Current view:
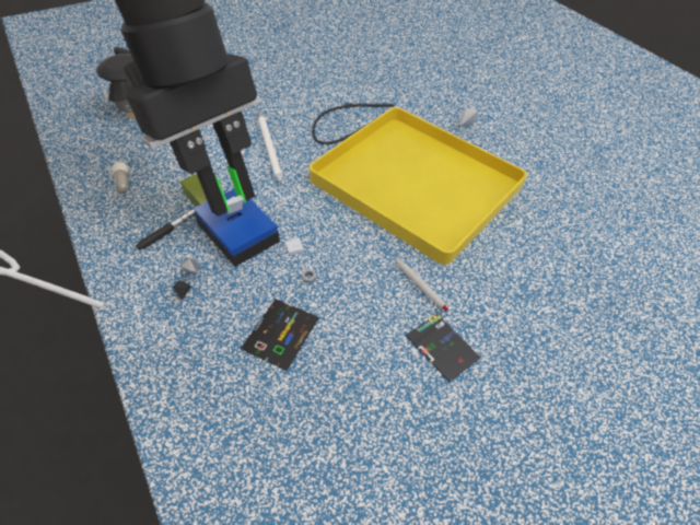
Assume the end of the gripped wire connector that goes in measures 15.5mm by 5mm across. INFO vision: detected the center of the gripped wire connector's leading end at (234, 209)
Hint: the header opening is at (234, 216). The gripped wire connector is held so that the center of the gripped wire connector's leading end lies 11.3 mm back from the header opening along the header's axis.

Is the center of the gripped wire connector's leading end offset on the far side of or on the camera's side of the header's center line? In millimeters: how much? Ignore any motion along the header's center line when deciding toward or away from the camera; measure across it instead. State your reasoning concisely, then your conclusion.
Bottom at (234, 209), header at (234, 216)
Gap along the axis ≈ 11.3 mm
Pushed straight in, it lands at (235, 217)
Its miss has a component of 1.4 px towards the camera
Scale that way ≈ 0.7 px/mm
Offset = 1.4 / 0.7 = 2.0 mm
=> camera's side, 2.0 mm

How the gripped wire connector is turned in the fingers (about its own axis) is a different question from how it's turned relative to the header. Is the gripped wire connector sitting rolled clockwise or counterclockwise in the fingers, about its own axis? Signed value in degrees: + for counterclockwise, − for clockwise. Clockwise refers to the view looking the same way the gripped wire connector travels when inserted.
-5

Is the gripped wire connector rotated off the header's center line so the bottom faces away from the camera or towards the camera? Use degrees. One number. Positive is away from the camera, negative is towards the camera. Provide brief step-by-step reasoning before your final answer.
Bottom at (234, 209)
10 mm back along its center line: (234, 203)
If it were straight, that would be at (232, 202)
The difference has a component of 0.9 px towards the camera
At about 0.71 px/mm, that's 0.9 / 0.71 = 1.3 mm
Its rear end leans asin(1.3 / 10) = 7° that way, so its bottom points away from the camera
=> 7

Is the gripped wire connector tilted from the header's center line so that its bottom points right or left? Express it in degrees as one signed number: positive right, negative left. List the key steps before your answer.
Bottom at (234, 209)
10 mm back along its center line: (234, 203)
If it were straight, that would be at (232, 202)
The difference has a component of 1.5 px right
At about 1.04 px/mm, that's 1.5 / 1.04 = 1.4 mm
Its rear end leans asin(1.4 / 10) = 8° that way, so its bottom points left
=> -8

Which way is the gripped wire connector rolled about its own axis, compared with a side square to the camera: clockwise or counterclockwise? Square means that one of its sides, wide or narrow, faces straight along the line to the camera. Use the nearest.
counterclockwise

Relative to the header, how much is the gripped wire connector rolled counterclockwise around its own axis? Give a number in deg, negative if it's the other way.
-3

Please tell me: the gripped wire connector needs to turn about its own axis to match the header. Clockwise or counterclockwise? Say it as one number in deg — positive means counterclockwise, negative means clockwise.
3

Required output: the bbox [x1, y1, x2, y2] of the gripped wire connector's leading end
[225, 205, 242, 214]

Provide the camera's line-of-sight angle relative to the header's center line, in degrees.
45°

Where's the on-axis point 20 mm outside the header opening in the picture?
(231, 202)

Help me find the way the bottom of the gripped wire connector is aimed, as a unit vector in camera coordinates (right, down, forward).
[-0.21, 0.56, 0.80]

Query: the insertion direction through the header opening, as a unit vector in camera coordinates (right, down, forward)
[-0.03, 0.64, 0.77]
